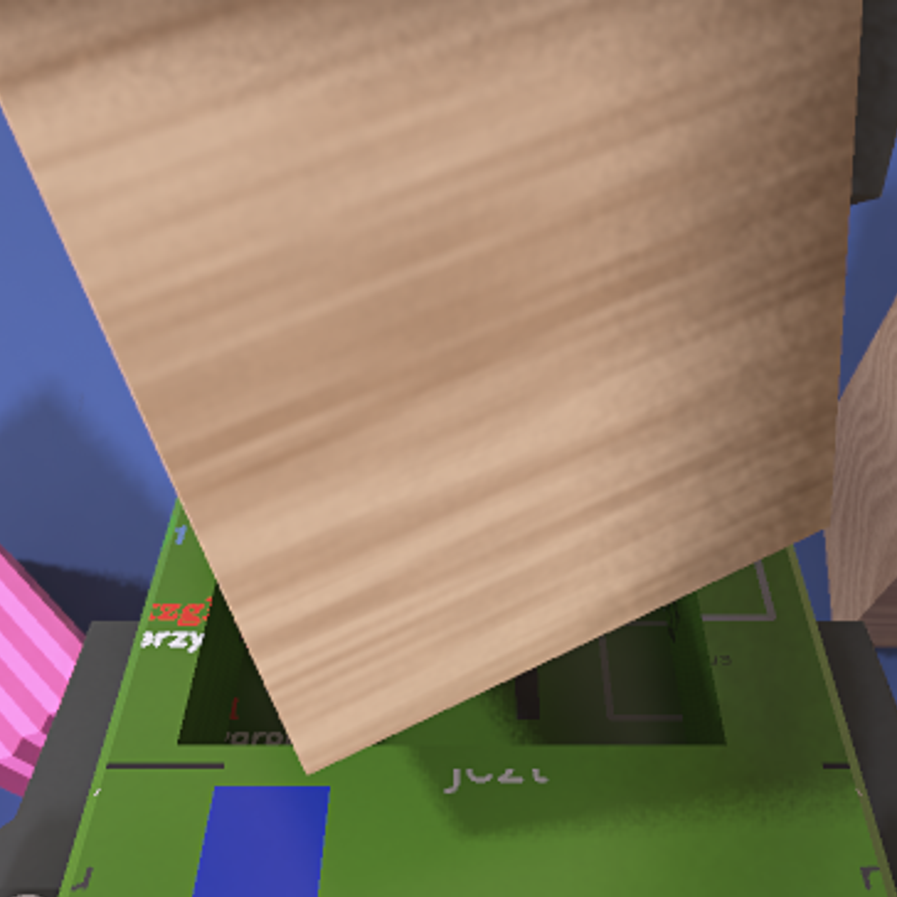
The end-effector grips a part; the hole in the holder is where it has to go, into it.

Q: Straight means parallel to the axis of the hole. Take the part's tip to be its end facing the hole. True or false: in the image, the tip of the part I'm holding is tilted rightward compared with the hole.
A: True

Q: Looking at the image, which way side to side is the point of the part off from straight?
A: Right

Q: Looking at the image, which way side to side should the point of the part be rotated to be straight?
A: Left

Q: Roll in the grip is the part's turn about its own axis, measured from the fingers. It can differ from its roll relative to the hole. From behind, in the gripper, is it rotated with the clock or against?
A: against

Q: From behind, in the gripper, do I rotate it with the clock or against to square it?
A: with

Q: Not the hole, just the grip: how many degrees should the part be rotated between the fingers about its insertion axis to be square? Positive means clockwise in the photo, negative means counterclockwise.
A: 25.5°

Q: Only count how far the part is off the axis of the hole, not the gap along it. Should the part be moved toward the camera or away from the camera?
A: away from the camera

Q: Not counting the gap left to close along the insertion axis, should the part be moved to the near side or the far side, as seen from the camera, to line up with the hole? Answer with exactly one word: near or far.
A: far

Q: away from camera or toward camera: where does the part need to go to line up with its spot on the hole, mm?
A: away from camera, 3.5 mm

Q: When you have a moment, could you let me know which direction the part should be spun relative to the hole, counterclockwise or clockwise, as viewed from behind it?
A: Clockwise
